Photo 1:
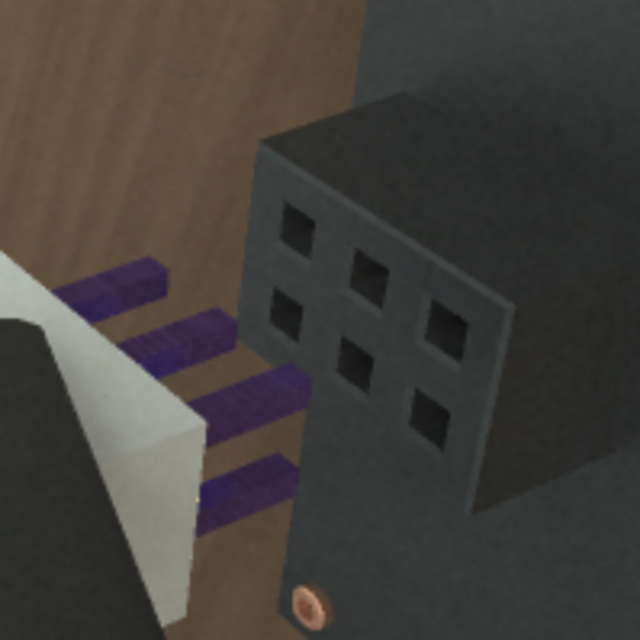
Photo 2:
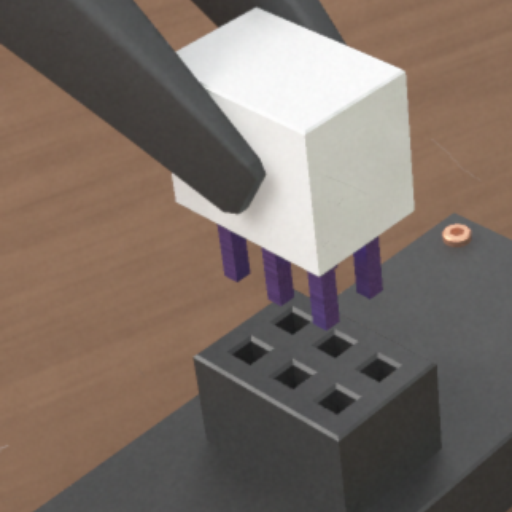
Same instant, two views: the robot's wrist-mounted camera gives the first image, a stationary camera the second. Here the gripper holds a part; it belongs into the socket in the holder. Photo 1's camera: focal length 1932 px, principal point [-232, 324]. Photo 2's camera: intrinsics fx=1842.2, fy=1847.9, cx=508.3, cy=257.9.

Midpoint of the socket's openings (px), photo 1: [356, 324]
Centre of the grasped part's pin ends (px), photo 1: [221, 372]
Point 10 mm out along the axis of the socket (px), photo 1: [253, 364]
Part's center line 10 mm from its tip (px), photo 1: [110, 415]
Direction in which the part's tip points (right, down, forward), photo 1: [0.88, -0.30, 0.36]
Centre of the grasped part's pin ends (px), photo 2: [303, 283]
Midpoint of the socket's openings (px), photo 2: [314, 358]
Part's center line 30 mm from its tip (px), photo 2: [281, 83]
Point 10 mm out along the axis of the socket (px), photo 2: [307, 299]
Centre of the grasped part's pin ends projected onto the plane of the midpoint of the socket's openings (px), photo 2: [312, 360]
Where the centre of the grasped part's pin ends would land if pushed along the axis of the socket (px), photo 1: [357, 319]
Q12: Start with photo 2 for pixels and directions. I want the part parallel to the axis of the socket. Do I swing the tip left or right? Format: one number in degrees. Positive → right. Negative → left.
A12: 0
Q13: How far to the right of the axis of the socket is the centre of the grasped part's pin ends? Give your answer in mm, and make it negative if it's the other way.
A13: -0.3
